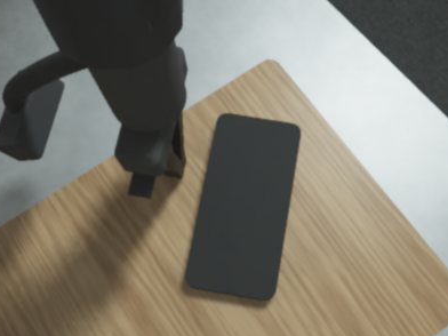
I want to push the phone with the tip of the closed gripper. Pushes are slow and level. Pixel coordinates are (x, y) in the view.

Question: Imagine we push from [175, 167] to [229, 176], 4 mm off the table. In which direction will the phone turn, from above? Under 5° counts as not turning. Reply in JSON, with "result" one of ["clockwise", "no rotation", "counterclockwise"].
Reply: {"result": "clockwise"}
